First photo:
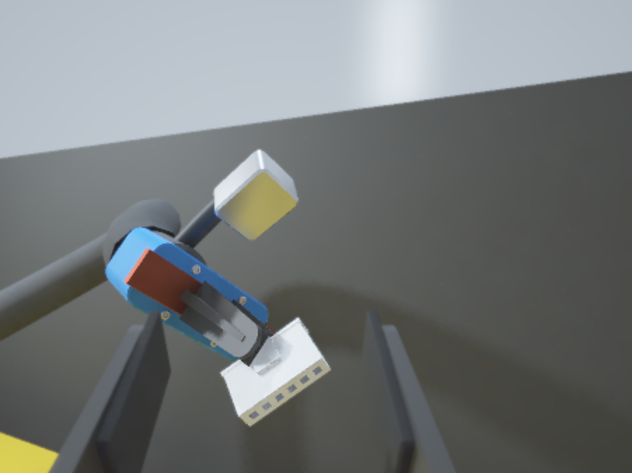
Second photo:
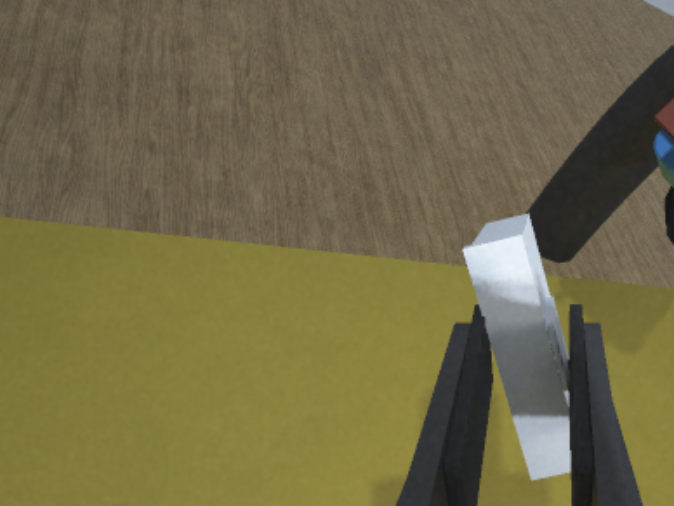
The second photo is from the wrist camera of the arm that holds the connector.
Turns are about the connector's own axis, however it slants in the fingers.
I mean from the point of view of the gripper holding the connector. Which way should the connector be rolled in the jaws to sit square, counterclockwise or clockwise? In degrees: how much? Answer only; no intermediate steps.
14° clockwise
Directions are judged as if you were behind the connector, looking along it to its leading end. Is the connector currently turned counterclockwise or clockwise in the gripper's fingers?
counterclockwise
